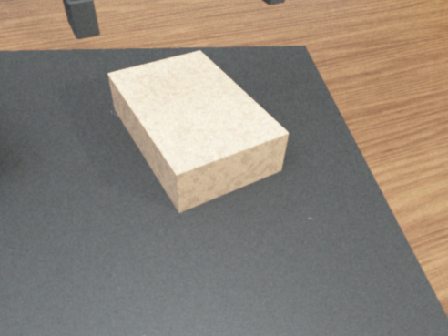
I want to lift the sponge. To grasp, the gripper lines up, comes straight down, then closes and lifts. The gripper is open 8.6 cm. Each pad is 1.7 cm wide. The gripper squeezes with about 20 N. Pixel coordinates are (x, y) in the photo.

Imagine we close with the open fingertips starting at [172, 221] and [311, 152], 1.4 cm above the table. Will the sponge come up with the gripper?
No
